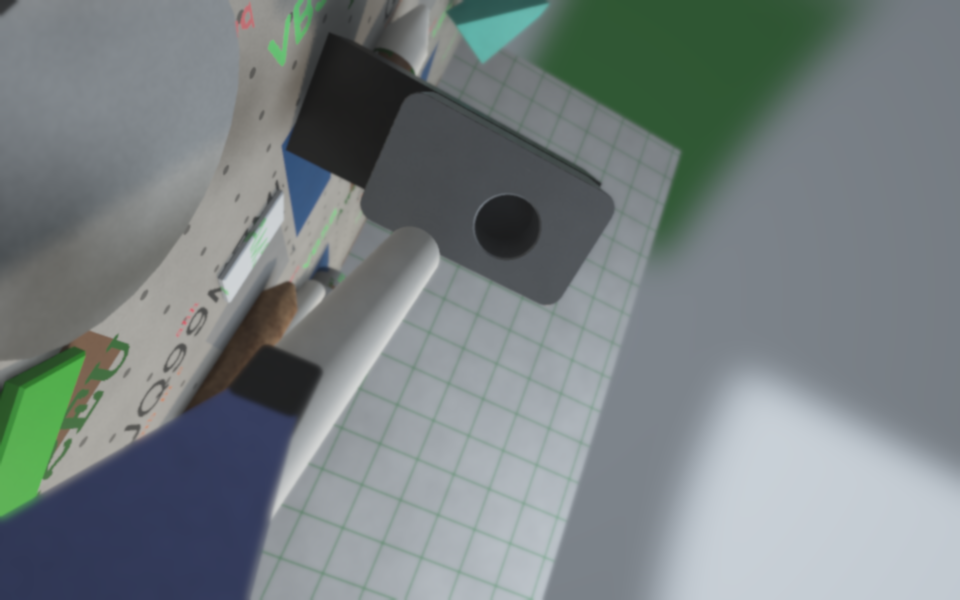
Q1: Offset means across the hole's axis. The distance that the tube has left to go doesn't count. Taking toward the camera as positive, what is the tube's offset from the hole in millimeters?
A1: -8.6 mm

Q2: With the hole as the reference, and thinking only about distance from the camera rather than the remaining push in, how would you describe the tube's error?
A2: Further from the camera than the target

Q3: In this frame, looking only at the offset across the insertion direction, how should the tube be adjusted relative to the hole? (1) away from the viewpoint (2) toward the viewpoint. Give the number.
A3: 2

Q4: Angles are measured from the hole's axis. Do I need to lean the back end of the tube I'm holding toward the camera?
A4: Yes.

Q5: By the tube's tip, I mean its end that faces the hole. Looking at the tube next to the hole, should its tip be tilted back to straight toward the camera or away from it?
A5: Its tip should be tilted back away from the camera.

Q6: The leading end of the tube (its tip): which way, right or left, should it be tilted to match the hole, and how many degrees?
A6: Left, 9°

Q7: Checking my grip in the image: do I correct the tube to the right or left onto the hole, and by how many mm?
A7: Right, 26.3 mm

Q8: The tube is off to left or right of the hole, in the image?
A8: Left
